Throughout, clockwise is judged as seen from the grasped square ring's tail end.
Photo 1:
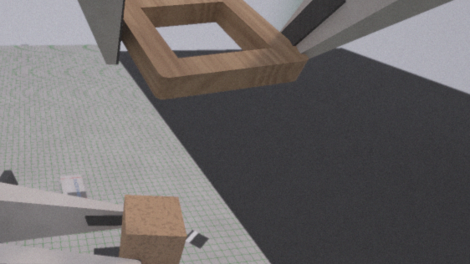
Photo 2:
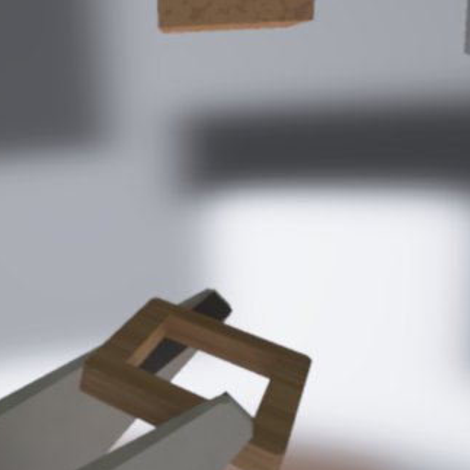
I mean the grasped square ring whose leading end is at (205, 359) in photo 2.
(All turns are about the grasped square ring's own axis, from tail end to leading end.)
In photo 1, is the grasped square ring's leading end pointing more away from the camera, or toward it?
away

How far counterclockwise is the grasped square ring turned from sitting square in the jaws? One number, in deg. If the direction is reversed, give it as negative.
18.1
